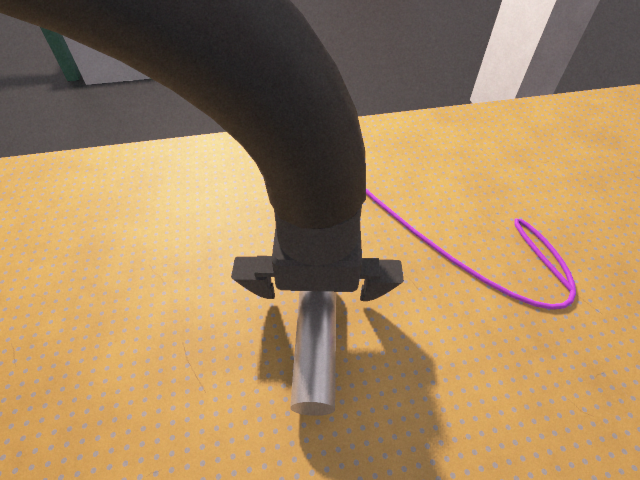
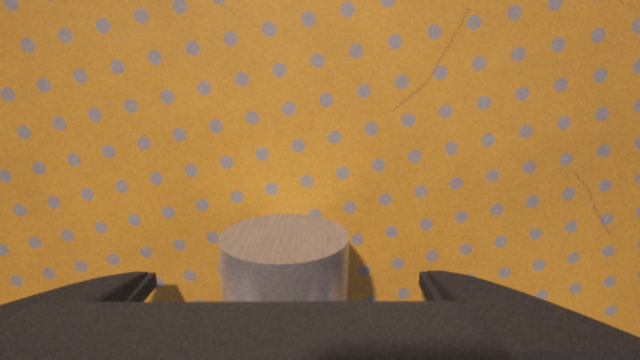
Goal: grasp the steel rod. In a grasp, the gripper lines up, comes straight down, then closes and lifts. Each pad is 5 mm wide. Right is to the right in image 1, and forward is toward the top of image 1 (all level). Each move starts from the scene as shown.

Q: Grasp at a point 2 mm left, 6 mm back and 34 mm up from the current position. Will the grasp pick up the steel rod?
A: No.

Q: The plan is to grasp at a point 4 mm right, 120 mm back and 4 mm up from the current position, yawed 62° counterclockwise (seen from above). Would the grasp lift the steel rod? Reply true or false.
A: false

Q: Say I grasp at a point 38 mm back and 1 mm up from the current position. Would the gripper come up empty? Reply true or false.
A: false

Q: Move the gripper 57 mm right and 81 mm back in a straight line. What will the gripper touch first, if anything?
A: The steel rod

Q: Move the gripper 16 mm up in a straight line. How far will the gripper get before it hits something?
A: All the way
